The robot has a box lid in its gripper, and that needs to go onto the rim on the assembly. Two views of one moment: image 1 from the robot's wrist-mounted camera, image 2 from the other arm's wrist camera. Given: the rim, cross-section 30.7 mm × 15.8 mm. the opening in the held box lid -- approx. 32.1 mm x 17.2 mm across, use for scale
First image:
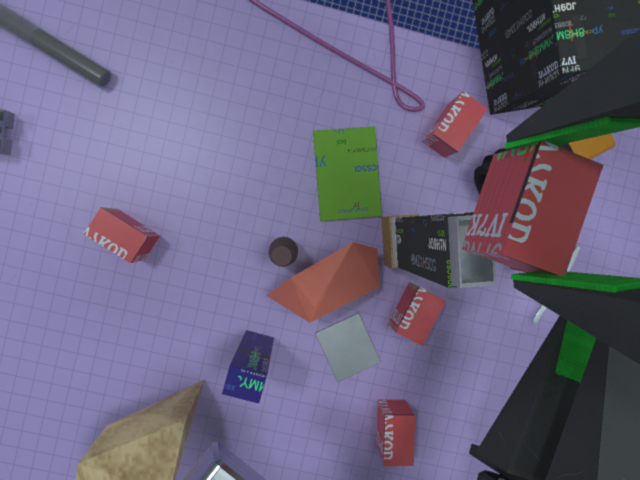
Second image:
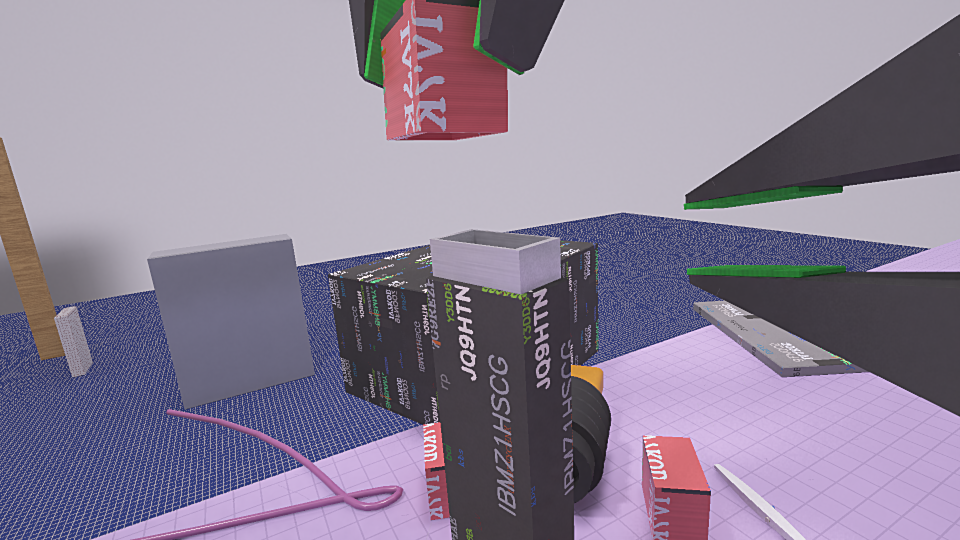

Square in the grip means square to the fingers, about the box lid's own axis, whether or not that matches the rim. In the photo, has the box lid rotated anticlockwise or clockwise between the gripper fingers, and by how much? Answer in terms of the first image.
It has rotated 23° clockwise between the fingers.
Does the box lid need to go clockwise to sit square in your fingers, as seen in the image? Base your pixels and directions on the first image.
No
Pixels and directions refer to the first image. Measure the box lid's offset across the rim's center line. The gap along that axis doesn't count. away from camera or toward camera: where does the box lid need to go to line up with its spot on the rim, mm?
away from camera, 2 mm
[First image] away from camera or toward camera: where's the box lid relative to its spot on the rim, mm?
toward camera, 2 mm
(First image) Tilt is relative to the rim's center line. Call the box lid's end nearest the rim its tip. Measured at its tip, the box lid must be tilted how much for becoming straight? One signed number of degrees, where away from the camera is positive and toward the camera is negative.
+3°
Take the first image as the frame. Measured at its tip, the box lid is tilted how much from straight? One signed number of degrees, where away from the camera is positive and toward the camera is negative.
-3°
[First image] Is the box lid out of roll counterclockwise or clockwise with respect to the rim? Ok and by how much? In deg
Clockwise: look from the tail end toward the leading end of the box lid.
Clockwise, 23°
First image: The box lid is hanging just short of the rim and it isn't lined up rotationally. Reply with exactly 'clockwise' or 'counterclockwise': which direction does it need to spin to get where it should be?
counterclockwise
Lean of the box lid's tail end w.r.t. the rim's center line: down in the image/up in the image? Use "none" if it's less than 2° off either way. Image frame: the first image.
none
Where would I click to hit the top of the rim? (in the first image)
(476,251)
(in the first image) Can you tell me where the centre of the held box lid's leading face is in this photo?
(503,211)
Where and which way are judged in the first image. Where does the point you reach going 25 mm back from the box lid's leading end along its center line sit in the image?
(545,209)
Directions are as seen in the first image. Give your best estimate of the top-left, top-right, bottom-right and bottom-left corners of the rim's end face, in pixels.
(456,216), (492,214), (496,285), (460,287)
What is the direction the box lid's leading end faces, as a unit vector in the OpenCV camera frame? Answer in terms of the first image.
[-0.11, -0.04, 0.99]
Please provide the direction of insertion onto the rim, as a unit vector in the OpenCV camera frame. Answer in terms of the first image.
[-0.06, -0.03, 1.00]
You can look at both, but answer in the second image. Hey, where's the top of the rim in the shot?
(492,238)
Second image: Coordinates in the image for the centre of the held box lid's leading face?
(441,136)
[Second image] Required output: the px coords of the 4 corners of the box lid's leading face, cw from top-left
(386,140), (421,131), (508,132), (456,140)
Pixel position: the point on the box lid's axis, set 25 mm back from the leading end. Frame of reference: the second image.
(437,34)
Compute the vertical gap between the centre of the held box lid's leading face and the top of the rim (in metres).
0.026 m
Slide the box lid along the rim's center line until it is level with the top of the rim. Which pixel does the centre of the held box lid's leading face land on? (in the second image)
(449,233)
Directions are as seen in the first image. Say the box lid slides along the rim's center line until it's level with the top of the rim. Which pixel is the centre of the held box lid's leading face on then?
(474,213)
